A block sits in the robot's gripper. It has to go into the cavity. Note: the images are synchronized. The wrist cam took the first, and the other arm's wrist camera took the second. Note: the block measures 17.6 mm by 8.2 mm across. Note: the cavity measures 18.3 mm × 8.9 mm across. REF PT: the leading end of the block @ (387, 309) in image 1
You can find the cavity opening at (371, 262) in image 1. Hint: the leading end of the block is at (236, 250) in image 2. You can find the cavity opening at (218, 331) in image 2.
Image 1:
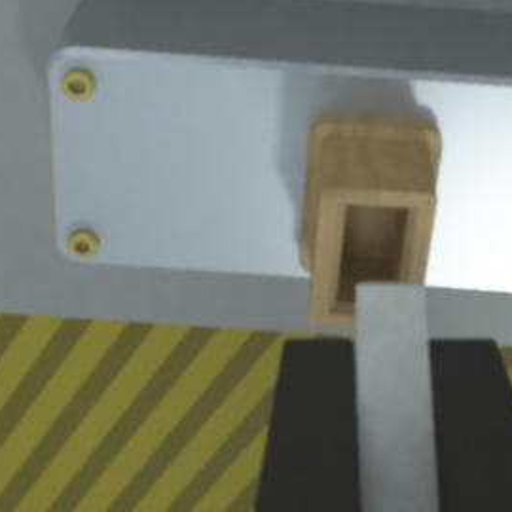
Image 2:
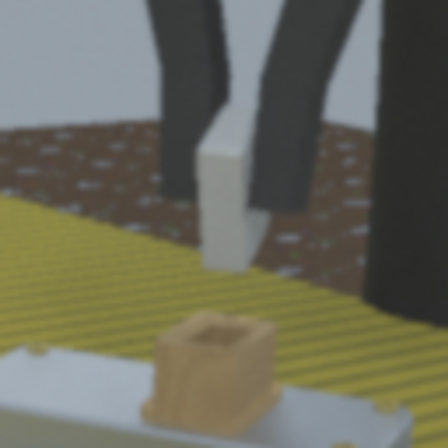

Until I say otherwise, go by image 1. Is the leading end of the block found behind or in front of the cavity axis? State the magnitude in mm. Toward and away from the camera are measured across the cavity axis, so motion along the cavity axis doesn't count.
in front, 5.5 mm
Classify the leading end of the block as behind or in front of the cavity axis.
in front
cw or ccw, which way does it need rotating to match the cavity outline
cw
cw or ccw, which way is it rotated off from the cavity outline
ccw
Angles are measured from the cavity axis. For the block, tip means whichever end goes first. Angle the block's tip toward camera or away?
away
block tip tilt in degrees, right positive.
2
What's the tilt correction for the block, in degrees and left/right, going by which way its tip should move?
2° left
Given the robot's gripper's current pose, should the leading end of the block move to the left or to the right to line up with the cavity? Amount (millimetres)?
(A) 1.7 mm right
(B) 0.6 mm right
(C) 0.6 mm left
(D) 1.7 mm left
D
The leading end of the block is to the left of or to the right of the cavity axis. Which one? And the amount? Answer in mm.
right, 1.7 mm
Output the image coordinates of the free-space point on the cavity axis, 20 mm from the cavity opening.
(377, 376)
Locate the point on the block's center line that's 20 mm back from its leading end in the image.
(392, 482)
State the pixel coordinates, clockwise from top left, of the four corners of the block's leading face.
(364, 281), (415, 281), (407, 336), (361, 335)
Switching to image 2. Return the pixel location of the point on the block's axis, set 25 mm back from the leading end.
(231, 132)
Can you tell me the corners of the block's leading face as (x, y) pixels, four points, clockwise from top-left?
(231, 227), (262, 231), (242, 273), (210, 269)
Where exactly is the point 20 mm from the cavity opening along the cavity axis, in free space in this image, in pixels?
(224, 226)
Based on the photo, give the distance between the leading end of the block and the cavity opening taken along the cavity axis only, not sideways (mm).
14.7 mm
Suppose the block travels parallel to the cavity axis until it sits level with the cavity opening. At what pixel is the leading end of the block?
(232, 325)
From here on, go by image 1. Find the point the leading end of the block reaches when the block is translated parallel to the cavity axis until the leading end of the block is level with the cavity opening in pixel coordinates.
(381, 231)
